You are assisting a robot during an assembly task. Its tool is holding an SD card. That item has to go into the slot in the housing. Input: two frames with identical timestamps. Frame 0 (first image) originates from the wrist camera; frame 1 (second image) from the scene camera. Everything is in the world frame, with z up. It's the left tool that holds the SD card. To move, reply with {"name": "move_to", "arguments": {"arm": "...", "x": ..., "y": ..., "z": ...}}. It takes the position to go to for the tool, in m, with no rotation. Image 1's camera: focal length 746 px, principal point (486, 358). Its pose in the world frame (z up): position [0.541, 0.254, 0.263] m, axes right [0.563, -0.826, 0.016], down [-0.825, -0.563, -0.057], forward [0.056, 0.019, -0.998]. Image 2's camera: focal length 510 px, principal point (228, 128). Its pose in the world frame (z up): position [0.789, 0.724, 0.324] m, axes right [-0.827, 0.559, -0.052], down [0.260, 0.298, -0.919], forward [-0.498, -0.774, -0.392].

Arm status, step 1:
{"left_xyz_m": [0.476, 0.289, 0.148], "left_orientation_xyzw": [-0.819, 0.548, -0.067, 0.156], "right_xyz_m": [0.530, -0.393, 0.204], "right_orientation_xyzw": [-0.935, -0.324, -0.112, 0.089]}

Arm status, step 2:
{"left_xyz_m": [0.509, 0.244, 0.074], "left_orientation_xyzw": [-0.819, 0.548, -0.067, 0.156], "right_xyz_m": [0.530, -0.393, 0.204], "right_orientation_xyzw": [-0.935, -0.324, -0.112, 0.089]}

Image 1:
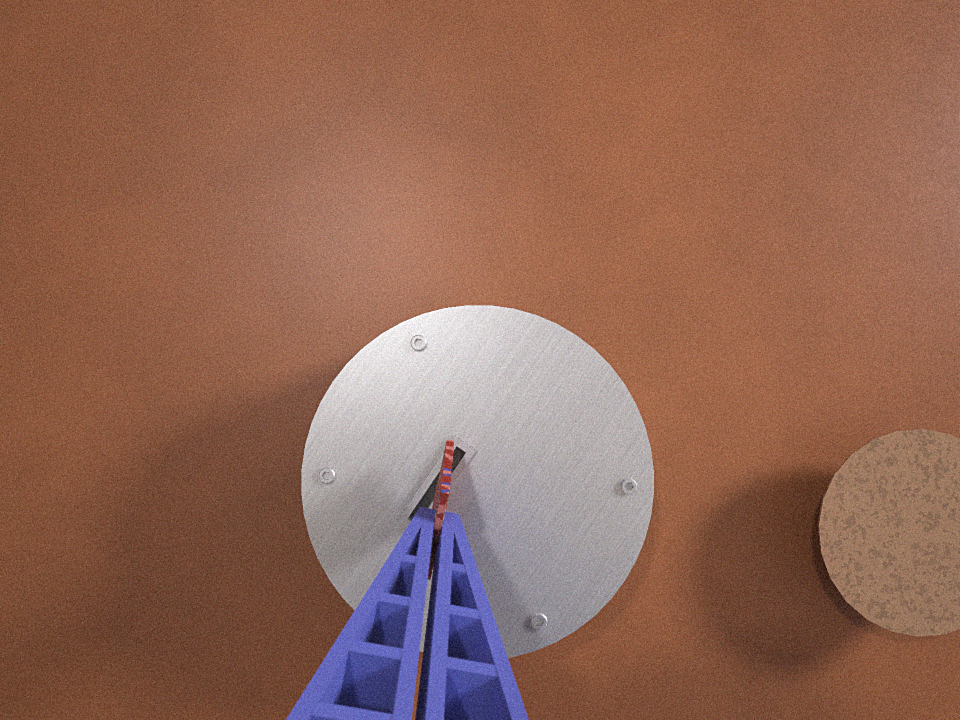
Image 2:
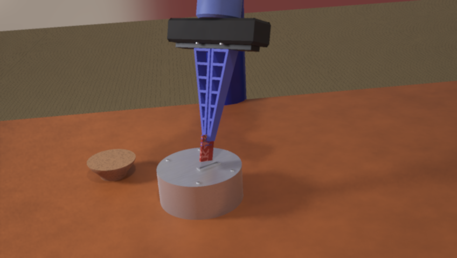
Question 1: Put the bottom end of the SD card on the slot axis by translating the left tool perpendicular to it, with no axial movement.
{"name": "move_to", "arguments": {"arm": "left", "x": 0.506, "y": 0.244, "z": 0.074}}
